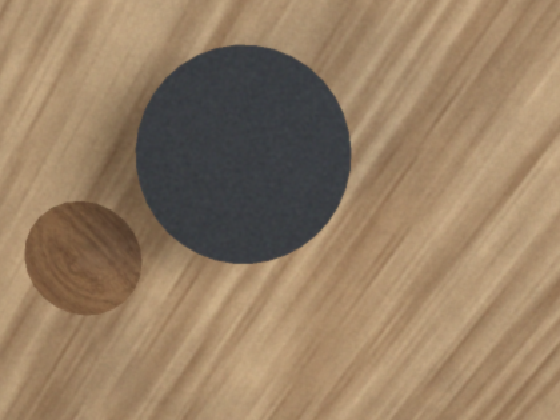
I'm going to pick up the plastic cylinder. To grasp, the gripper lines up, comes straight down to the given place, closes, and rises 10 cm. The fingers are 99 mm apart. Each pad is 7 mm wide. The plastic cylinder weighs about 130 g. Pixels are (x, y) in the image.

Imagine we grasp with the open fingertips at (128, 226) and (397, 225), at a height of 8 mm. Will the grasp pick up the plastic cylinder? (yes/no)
no
